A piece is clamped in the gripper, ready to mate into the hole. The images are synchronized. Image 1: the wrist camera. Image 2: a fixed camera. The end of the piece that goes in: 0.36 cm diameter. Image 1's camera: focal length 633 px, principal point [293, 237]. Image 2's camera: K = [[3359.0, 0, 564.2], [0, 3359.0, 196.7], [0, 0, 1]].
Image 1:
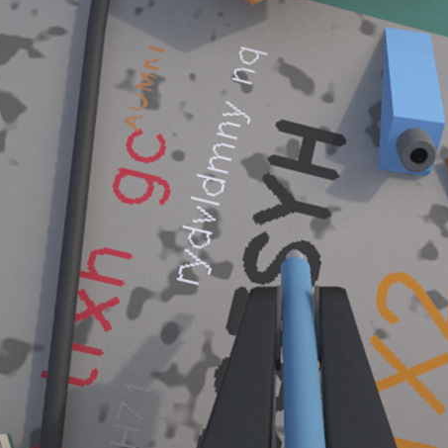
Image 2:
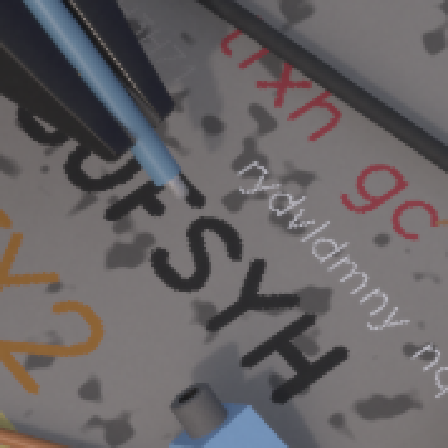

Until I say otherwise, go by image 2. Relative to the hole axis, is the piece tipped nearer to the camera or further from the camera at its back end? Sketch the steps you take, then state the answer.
If it were straight, the piece would be seen about 74° from end-on
It's seen about 76° from end-on
Its back end leans 76 - 74 = 2° further from the camera, so its tip points nearer to the camera
So: further
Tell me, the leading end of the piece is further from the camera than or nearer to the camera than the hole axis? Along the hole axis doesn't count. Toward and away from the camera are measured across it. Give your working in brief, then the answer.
Image 2: tip at [183, 197], hole at [188, 394]
Image 1: tip at [294, 254], hole at [418, 156]
Let g be the gap along the axis, d the offset away from image 2's camera, and s the offset to the right in image 2
s ≈ 20.7 mm
In image 2 it looks 32.4 mm out along the axis: 0.94 g + 0.33 d - 0.01 s = 32.4
In image 1 it looks -31.9 mm across the axis (right is positive): -0.86 d - 0.52 s = -31.9
Solving: g = 26.1 mm, d = 24.6 mm
So: further
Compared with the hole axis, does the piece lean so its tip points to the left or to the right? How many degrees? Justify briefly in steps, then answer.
Tip at [183, 197]
30 mm back along its center line: [95, 74]
If it were straight, that would be at [99, 73]
The difference has a component of 3.9 px to the left
At about 5.21 px/mm, that's 3.9 / 5.21 = 0.7 mm
Its back end leans asin(0.7 / 30) = 1° that way, so its tip points to the right
So: right, 1°
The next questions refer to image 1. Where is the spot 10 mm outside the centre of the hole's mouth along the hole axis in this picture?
[427, 174]
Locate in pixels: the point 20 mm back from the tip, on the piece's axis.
[297, 317]
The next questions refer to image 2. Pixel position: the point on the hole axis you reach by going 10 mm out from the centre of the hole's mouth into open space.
[159, 354]
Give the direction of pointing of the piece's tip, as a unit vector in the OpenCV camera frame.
[0.53, 0.79, 0.31]
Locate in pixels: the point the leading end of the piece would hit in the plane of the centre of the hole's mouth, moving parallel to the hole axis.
[253, 300]
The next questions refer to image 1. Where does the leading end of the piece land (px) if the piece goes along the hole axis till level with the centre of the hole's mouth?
[291, 197]
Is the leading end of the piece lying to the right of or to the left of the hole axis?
left
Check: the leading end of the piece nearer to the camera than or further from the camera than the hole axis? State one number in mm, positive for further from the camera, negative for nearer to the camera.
2.4
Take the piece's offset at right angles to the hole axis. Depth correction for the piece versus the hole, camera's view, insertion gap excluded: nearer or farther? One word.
nearer
